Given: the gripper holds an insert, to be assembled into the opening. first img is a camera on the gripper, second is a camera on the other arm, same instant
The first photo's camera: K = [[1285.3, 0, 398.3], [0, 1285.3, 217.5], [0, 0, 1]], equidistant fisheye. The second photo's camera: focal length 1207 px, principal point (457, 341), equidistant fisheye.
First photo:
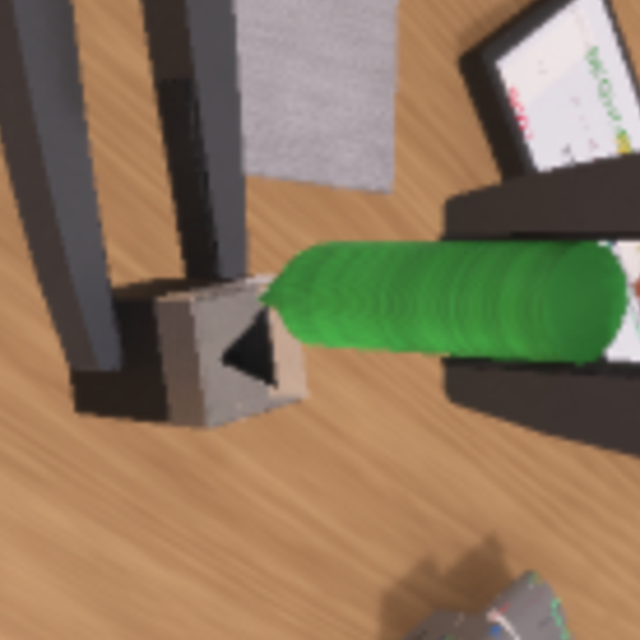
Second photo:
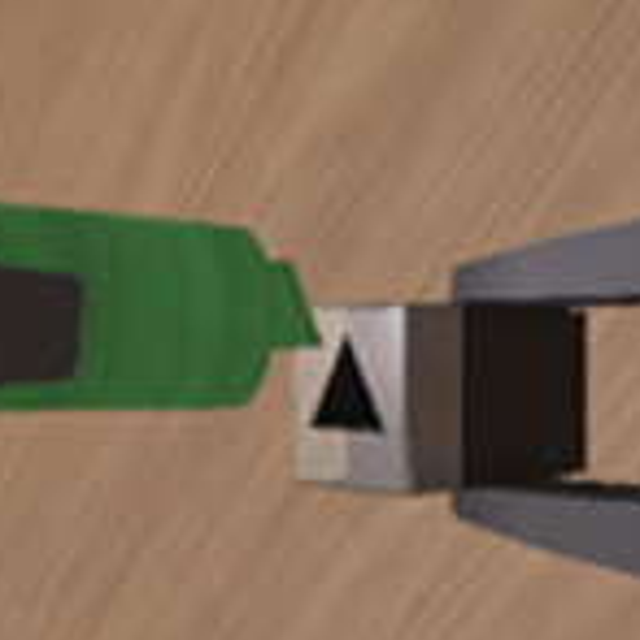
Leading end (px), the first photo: (285, 292)
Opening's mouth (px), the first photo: (254, 351)
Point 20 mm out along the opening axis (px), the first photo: (399, 357)
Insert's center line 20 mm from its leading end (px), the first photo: (448, 298)
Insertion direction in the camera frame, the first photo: [-0.77, 0.04, 0.64]
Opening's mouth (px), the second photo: (346, 397)
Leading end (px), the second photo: (293, 319)
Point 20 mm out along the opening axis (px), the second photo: (138, 406)
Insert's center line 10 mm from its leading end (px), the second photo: (174, 314)
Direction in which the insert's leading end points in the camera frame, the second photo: [0.68, 0.02, 0.73]
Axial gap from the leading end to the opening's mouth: 11.8 mm
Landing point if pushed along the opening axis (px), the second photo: (410, 321)
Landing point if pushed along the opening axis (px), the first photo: (204, 292)
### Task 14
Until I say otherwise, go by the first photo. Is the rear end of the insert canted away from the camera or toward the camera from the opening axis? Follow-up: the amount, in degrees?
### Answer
1 degree toward
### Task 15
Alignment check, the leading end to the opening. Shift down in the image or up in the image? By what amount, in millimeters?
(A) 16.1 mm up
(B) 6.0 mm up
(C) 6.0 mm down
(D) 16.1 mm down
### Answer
C
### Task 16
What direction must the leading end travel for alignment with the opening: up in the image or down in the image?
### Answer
Down
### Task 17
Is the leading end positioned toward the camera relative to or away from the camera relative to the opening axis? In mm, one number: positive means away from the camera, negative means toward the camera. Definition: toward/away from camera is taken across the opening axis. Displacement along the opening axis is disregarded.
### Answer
-7.4
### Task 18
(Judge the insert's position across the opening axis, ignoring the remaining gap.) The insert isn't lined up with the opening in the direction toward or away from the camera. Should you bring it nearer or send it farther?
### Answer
Farther
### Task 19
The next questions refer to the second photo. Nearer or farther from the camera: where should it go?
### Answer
farther
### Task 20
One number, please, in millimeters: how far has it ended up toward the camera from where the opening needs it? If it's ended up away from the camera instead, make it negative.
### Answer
+7.5 mm
